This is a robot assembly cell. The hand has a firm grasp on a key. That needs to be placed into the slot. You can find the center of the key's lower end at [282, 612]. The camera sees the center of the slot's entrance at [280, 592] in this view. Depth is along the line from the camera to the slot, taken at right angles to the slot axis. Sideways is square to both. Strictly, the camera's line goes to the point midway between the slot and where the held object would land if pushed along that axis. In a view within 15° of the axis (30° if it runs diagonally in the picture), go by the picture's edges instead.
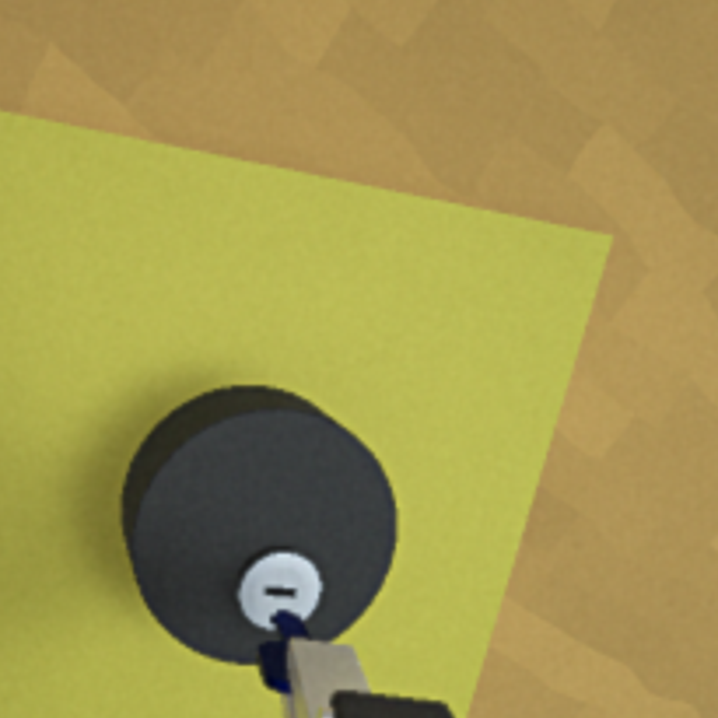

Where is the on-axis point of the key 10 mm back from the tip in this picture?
[289, 630]

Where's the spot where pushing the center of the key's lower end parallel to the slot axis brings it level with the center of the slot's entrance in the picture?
[270, 593]

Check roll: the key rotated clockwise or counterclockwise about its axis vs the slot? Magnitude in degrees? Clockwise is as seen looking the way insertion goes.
Hard to tell from this view: somewhere between 8° clockwise and 23° counterclockwise. A closer look or another angle would help.

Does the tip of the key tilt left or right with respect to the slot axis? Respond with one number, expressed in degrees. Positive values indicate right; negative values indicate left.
4
